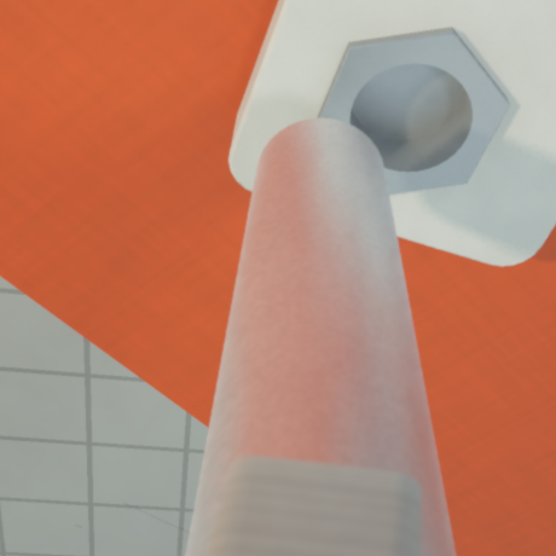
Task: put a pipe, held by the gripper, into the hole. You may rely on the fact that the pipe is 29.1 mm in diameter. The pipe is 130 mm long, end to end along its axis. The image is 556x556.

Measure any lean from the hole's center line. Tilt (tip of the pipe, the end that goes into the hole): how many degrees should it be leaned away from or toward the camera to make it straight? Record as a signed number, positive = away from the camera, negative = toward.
-8°
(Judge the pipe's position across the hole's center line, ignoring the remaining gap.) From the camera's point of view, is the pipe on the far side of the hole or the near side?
The near side
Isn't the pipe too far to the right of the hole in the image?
No
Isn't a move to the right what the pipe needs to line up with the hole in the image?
Yes
